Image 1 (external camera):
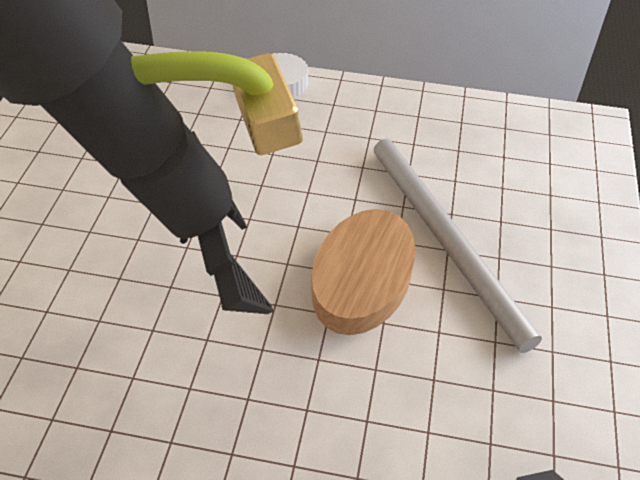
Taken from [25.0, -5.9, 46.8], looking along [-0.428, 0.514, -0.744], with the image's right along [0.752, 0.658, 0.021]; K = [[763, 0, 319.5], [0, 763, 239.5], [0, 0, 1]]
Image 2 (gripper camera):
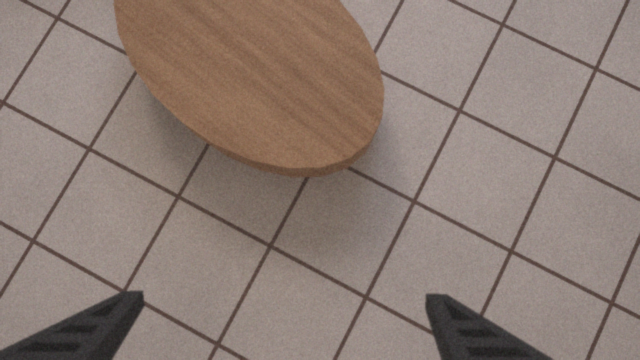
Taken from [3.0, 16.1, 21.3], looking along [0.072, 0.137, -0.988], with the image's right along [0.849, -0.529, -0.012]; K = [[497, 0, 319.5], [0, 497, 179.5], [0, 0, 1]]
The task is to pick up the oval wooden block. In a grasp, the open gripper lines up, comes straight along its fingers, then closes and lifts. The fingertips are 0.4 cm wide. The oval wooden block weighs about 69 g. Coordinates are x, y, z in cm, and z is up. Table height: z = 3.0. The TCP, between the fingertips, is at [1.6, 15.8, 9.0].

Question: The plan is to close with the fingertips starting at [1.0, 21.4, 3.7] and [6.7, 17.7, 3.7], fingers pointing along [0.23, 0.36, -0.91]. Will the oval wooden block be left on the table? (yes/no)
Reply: yes
